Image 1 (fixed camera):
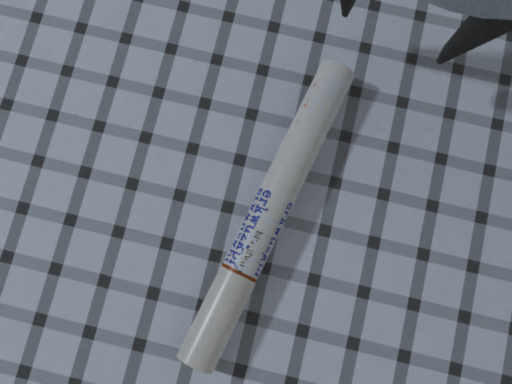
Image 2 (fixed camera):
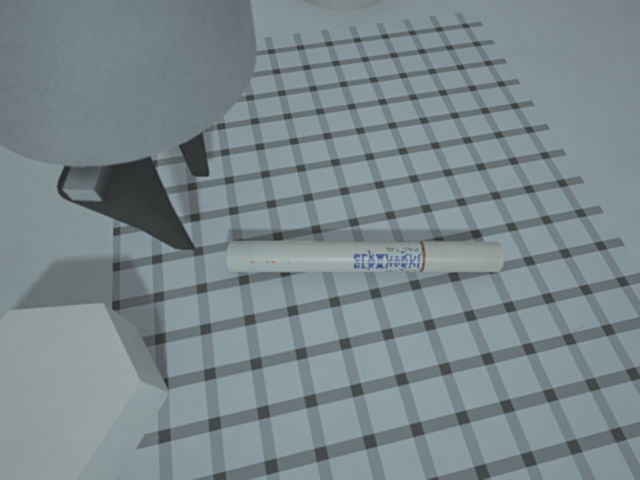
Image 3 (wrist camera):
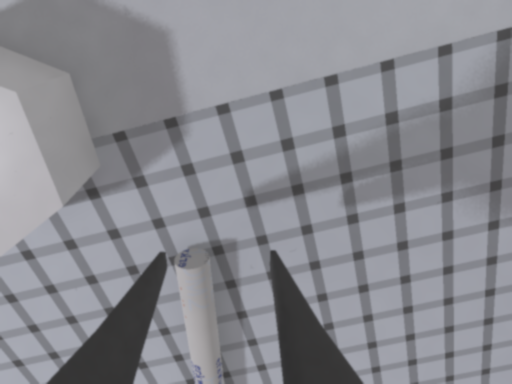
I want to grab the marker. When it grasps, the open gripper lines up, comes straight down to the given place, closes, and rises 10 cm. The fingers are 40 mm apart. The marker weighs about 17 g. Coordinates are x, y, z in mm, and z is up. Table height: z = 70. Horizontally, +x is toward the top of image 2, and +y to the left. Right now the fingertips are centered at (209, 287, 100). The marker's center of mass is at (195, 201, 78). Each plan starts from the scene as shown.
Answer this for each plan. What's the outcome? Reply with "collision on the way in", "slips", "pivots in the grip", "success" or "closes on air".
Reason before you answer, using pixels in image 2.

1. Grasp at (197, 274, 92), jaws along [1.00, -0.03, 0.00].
Open fingertips: (214, 276) and (226, 204)
Their height above the table: 22 mm
Way in: clear.
Between the pads: nothing. They close 6 mm short of it.
Answer: closes on air

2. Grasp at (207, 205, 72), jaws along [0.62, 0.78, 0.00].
Open fingertips: (327, 221) and (385, 262)
Their height above the table: 2 mm
Way in: a finger hits the marker at (395, 249).
Answer: collision on the way in
